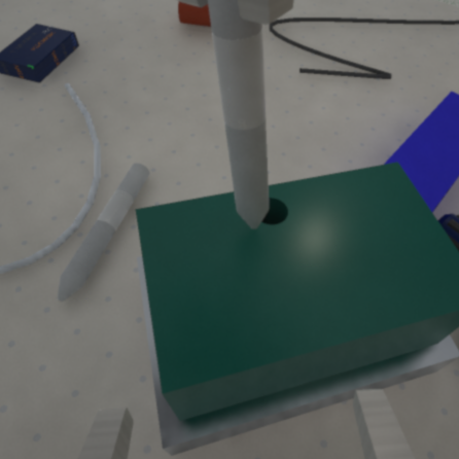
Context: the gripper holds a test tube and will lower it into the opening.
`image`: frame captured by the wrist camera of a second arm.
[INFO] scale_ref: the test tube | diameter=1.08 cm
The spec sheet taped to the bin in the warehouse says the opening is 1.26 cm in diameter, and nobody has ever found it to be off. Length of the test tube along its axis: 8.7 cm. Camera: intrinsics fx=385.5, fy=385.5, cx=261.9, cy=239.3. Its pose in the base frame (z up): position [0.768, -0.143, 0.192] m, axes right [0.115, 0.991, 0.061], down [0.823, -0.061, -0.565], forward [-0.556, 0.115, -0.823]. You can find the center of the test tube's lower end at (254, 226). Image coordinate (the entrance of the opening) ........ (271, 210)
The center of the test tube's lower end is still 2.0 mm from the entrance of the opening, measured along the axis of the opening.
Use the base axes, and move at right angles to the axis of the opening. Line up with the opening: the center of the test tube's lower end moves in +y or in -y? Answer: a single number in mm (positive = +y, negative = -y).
+7.0

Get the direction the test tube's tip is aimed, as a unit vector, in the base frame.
[0.08, 0.09, -0.99]

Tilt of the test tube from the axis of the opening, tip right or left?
Right

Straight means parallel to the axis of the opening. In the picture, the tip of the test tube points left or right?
right

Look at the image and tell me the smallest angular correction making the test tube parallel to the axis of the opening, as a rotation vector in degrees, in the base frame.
[-5, 5, 0]
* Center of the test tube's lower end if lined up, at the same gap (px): (271, 207)

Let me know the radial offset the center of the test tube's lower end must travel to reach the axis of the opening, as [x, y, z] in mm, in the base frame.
[-7.9, 7.0, 0.0]
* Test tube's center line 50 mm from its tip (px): (242, 94)
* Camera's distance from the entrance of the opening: 14.1 cm
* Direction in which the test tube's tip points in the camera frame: [0.04, 0.62, 0.78]
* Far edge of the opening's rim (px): (272, 197)

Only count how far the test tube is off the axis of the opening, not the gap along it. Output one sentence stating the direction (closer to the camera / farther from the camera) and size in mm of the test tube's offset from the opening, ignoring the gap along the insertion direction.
The test tube is 9.1 mm closer to the camera.

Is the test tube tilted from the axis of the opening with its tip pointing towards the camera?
Yes

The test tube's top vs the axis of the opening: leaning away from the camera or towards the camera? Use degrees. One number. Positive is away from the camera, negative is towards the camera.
+3.4

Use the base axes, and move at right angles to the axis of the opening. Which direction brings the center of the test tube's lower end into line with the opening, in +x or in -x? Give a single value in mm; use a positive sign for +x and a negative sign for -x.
-7.9
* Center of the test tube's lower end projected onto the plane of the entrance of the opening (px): (254, 229)
